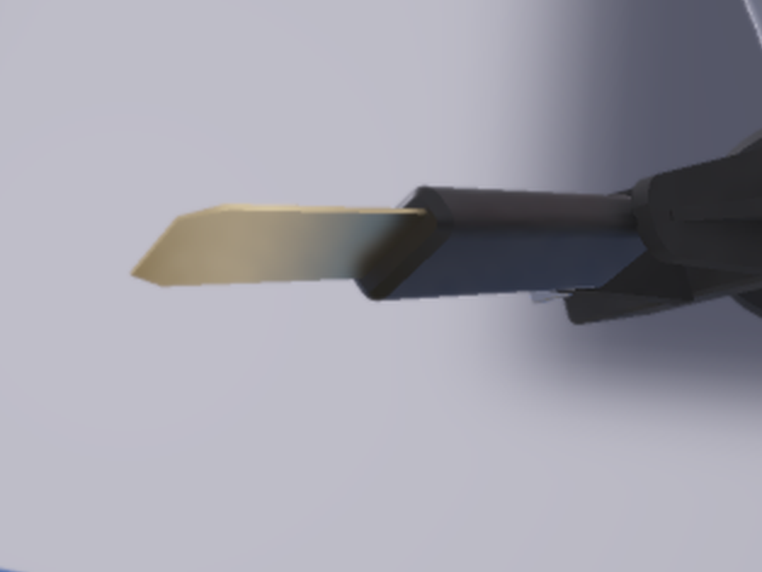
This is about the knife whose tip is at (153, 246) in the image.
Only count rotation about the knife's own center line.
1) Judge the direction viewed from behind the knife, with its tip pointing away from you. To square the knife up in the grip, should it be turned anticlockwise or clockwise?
anticlockwise

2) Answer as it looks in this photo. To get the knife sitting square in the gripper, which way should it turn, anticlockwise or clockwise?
clockwise

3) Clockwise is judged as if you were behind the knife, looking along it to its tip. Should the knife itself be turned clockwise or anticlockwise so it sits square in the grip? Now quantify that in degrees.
anticlockwise, 24°

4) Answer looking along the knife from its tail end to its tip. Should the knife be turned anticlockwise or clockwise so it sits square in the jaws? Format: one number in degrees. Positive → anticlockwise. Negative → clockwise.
24
